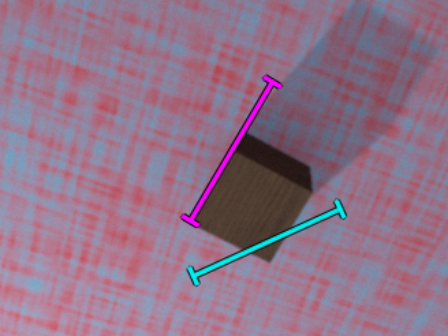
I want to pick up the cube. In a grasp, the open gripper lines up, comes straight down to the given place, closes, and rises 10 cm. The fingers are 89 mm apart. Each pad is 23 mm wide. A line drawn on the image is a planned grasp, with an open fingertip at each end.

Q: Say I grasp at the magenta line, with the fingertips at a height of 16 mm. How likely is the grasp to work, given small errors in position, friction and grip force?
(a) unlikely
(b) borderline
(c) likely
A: c
